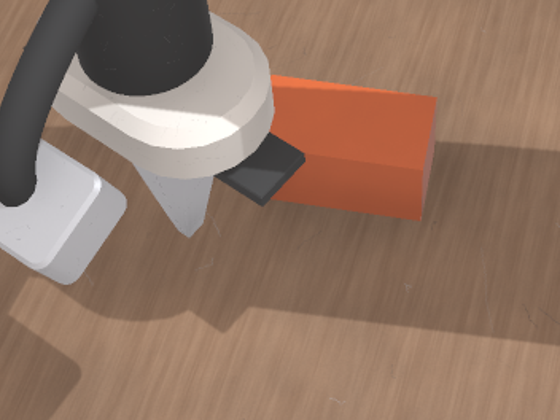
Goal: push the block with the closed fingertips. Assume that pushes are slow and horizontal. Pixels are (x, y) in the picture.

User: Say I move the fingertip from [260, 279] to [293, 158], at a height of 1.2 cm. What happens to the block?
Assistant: It slides, and turns clockwise by about 30° (seen from above).
